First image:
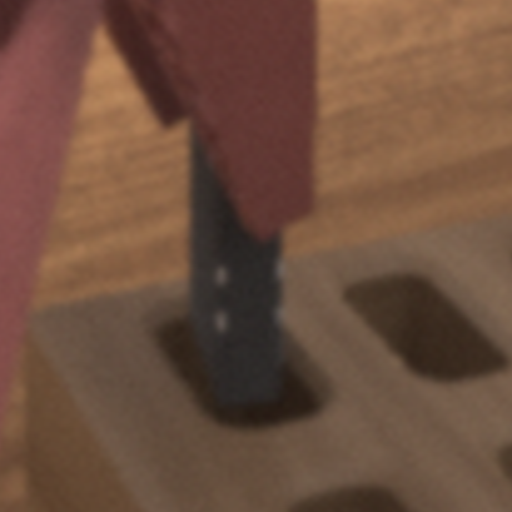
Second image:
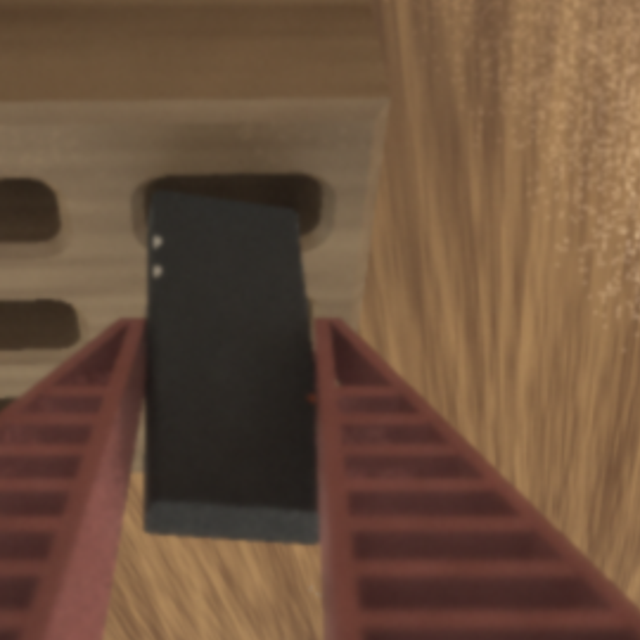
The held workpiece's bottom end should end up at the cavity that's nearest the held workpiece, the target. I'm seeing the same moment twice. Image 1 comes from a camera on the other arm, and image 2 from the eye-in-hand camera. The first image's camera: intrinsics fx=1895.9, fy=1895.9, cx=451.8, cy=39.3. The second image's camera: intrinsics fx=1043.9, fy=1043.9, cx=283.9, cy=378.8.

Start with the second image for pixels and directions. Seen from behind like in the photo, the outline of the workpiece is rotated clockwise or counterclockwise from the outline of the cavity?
clockwise
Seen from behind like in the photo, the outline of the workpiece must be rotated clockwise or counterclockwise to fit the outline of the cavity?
counterclockwise
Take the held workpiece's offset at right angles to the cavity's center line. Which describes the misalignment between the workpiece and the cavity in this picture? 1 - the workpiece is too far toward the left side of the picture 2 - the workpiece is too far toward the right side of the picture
1
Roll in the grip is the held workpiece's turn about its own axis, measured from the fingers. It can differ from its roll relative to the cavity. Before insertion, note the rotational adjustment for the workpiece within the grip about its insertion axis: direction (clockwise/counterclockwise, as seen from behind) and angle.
Counterclockwise, 14°
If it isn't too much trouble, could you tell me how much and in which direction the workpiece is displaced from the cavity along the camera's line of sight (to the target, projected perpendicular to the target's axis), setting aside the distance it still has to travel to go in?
1.0 mm toward the camera
